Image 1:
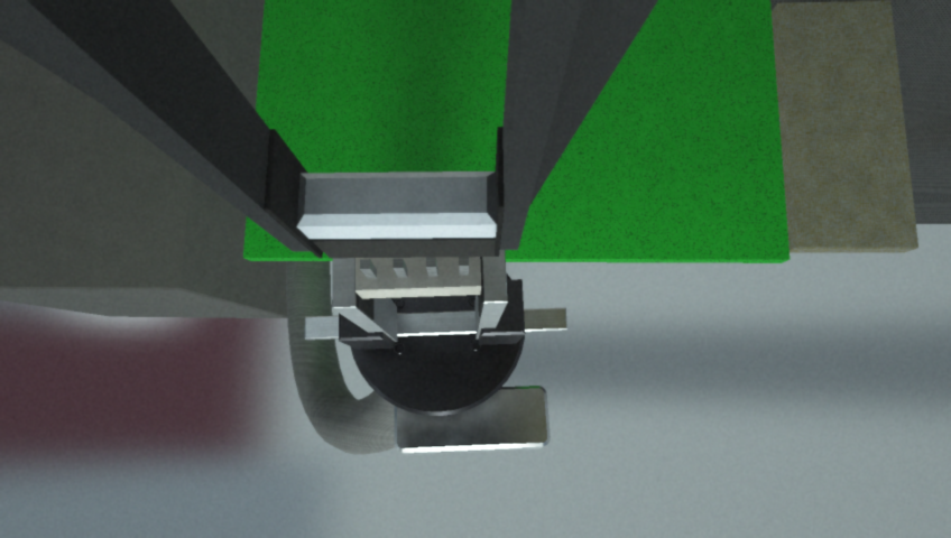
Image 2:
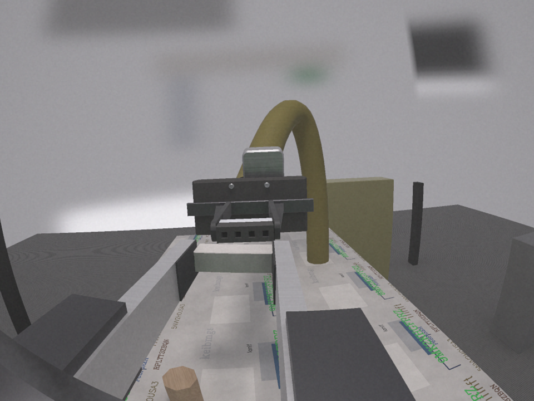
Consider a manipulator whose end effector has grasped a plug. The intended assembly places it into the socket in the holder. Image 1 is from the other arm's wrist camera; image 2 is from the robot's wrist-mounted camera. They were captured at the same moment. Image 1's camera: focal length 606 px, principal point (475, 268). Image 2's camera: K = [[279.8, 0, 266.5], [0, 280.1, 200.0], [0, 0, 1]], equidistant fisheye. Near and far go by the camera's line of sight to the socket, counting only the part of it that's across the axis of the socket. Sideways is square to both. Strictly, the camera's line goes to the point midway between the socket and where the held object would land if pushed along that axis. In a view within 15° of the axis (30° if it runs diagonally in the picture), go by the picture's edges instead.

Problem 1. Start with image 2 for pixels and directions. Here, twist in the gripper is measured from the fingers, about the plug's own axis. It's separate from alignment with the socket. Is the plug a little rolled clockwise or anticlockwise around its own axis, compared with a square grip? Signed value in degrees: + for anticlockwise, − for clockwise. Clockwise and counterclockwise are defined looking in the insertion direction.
0.0
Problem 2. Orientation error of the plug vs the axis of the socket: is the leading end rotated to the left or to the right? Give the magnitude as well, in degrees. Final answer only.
right, 1.9°
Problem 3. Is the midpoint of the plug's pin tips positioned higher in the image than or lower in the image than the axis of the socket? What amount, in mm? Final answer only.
0 mm
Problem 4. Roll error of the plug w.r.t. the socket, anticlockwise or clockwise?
clockwise
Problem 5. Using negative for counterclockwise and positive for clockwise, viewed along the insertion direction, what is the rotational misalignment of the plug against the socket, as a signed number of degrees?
+1.9°
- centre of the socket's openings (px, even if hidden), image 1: (412, 234)
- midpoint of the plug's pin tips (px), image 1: (414, 262)
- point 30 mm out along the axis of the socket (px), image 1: (425, 267)
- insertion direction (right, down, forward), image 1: [-0.01, -0.22, -0.98]
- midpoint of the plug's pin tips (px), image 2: (238, 245)
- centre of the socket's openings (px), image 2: (244, 234)
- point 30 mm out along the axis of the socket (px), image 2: (242, 249)
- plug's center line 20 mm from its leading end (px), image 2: (233, 259)
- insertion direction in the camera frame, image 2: [-0.03, -0.13, 0.99]
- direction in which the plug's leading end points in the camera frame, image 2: [0.00, -0.14, 0.99]
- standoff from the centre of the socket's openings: 24 mm
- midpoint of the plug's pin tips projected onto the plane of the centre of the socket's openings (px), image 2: (241, 234)
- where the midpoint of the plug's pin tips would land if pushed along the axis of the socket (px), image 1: (401, 236)
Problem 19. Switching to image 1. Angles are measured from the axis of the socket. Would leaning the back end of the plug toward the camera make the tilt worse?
No
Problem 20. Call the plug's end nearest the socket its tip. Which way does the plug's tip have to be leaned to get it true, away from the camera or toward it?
Away
